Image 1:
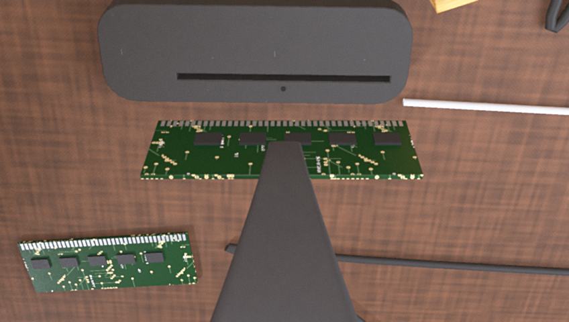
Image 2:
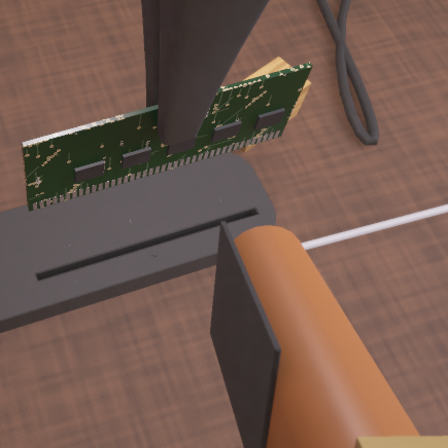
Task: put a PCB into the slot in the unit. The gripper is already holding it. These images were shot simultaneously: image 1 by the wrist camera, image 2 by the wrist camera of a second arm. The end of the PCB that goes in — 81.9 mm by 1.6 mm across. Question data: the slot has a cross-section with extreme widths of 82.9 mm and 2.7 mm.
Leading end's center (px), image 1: (282, 122)
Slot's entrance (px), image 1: (283, 78)
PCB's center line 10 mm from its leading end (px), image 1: (281, 137)
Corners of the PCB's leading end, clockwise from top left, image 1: (164, 120), (400, 120), (399, 124), (164, 124)
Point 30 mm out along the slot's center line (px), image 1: (283, 115)
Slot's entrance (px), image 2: (150, 242)
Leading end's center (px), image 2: (158, 170)
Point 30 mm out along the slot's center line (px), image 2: (160, 198)
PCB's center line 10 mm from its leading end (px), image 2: (162, 151)
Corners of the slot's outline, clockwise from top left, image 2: (38, 273), (252, 208), (256, 214), (40, 279)
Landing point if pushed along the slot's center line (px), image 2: (145, 234)
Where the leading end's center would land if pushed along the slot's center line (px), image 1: (282, 69)
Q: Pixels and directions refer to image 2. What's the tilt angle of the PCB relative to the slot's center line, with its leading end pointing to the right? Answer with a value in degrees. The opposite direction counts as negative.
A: 0
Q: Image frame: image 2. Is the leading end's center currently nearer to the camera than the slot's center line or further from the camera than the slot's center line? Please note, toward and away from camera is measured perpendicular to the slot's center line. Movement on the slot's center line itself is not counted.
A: Further
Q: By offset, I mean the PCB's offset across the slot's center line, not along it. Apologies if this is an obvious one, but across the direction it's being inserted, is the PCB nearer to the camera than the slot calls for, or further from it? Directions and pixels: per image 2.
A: further
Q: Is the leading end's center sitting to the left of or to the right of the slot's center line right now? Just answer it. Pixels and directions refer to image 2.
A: Left
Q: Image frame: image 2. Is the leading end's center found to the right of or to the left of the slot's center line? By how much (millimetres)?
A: 2.3 mm left
